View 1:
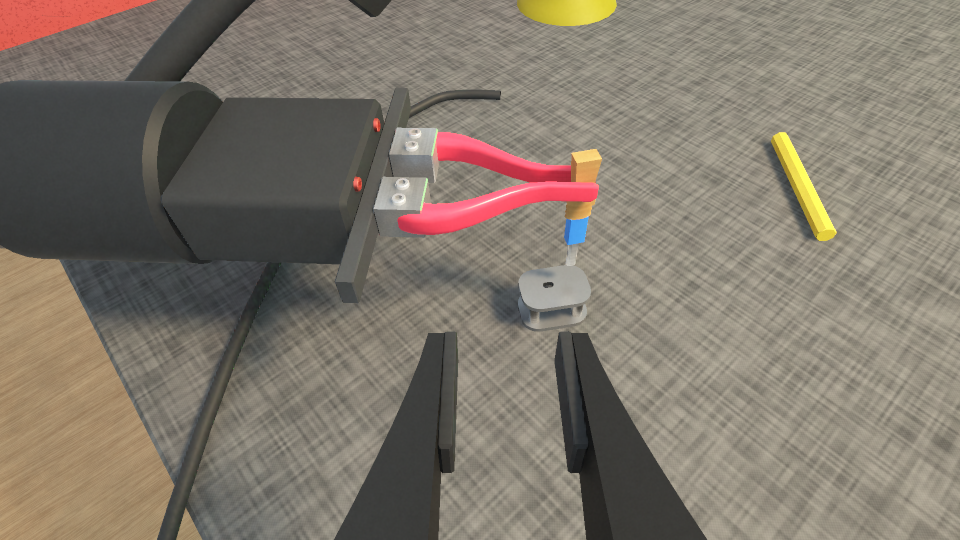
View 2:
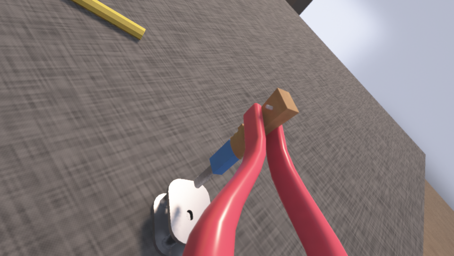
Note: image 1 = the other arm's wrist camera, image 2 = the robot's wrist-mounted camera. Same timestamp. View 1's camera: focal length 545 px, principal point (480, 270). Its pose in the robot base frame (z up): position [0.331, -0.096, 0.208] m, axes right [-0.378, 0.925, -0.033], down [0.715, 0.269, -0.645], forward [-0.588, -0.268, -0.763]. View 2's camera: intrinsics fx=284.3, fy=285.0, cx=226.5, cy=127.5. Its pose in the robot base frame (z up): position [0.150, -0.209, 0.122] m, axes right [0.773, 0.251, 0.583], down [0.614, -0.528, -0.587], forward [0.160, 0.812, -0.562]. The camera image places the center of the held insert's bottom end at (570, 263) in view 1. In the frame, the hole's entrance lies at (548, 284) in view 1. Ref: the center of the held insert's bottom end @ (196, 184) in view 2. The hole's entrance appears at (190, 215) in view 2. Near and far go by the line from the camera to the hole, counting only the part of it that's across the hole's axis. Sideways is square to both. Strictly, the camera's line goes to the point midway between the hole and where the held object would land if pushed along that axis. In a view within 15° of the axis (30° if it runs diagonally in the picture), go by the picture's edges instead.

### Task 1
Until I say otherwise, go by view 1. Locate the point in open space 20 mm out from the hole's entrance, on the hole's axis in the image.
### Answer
(551, 254)

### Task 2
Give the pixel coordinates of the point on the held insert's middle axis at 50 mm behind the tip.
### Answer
(584, 173)

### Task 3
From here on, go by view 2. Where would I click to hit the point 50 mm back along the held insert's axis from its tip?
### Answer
(272, 114)

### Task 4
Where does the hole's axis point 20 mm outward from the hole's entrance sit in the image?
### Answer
(214, 194)

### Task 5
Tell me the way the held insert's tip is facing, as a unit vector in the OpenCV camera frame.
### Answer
[-0.58, 0.59, 0.56]

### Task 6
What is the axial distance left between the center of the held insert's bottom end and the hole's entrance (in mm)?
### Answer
10.5 mm

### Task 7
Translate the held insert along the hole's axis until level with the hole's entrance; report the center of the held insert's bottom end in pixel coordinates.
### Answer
(184, 194)

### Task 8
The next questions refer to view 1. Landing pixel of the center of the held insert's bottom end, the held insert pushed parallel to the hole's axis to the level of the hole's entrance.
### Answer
(568, 278)

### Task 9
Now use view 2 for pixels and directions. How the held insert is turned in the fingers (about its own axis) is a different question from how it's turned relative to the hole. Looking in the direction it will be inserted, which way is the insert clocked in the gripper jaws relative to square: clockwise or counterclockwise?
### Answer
Counterclockwise

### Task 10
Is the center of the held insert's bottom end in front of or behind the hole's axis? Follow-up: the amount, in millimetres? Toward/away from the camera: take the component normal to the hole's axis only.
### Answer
behind, 4.9 mm

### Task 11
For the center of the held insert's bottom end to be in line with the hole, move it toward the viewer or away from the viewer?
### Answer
toward

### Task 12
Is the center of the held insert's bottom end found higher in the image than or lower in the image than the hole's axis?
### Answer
higher

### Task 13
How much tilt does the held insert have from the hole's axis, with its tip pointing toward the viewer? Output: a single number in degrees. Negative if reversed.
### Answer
0.2

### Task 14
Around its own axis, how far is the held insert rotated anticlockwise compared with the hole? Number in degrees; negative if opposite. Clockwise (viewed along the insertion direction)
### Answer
3.7
